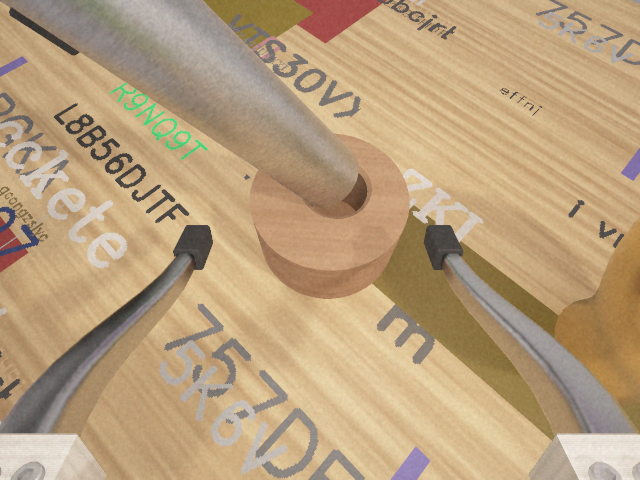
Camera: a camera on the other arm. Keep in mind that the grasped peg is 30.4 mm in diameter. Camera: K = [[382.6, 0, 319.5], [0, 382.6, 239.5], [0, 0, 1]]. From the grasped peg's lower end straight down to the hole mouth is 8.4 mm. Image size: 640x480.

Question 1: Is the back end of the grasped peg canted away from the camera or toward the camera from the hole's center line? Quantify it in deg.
toward, 9 deg
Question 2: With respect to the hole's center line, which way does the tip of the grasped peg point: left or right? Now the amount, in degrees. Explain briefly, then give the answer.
Tip at (329, 176)
50 mm back along its center line: (257, 118)
If it were straight, that would be at (334, 92)
The difference has a component of 75.5 px left
At about 2.85 px/mm, that's 75.5 / 2.85 = 26.5 mm
Its back end leans asin(26.5 / 50) = 32° that way, so its tip points right
=> right, 32 deg
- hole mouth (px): (336, 187)
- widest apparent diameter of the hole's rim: 63 px
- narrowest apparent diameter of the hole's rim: 53 px
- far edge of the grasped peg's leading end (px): (329, 148)
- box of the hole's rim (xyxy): [304, 161, 367, 215]
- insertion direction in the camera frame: [-0.01, 0.43, 0.90]
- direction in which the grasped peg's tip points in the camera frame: [0.53, 0.28, 0.80]
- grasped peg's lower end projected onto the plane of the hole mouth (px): (328, 186)
